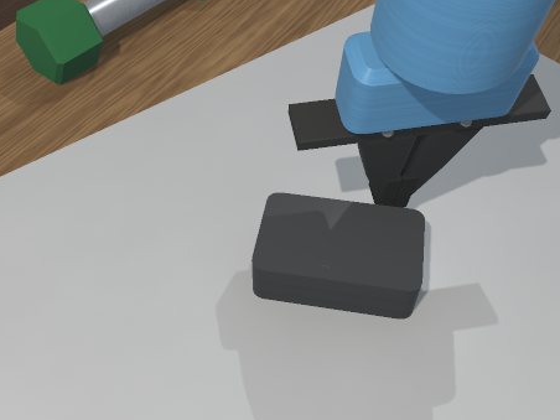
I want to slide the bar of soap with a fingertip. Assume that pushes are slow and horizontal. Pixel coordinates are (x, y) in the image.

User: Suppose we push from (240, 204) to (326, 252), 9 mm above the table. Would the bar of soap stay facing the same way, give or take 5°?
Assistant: Yes.
